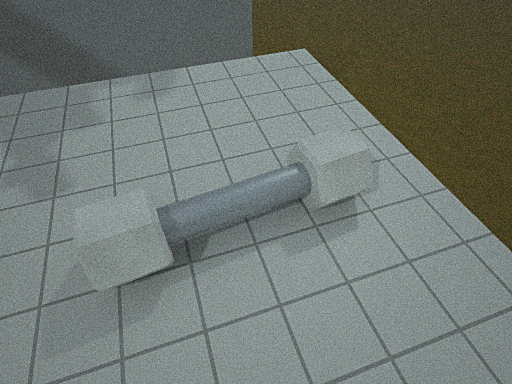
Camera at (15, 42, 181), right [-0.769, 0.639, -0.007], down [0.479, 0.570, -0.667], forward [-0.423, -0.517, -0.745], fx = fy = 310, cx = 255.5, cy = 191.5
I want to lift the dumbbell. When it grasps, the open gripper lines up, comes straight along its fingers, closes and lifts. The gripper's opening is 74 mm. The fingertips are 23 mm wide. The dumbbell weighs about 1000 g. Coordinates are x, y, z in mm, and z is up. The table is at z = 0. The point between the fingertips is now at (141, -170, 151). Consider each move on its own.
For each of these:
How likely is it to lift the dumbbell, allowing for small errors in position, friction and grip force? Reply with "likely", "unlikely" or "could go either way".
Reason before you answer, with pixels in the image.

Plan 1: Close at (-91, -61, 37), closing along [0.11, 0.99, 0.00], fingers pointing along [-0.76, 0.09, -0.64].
Open fingertips: (251, 142) and (318, 208)
Their height above the table: 37 mm
Way in: clear.
The fingers overlap it by 11 mm from their tips.
They meet a corner or a slope.
That's too steep for friction to hold.
Answer: unlikely

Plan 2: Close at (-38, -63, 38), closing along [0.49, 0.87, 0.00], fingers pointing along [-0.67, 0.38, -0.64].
Open fingertips: (207, 166) and (218, 265)
Their height above the table: 38 mm
Way in: clear.
The fingers overlap it by 10 mm from their tips.
They meet a corner or a slope.
That's too steep for friction to hold.
Answer: unlikely

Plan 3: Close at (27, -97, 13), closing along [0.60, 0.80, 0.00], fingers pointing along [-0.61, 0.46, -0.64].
Open fingertips: (114, 208) and (79, 315)
Their height above the table: 13 mm
Way in: clear.
The fingers overlap it by 19 mm from their tips.
They meet a corner or a slope.
That's too steep for friction to hold.
Answer: unlikely

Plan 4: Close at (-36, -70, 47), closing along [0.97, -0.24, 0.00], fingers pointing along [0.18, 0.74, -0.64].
Open fingertips: (137, 215) and (259, 173)
Their height above the table: 47 mm
Way in: a finger hits the dumbbell at (126, 196).
Answer: unlikely

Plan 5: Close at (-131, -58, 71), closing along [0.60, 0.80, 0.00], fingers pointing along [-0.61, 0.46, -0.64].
Open fingertips: (322, 77) and (348, 144)
Their height above the table: 71 mm
Way in: clear.
Between the pads: nothing. They close 23 mm short of it.
Answer: unlikely
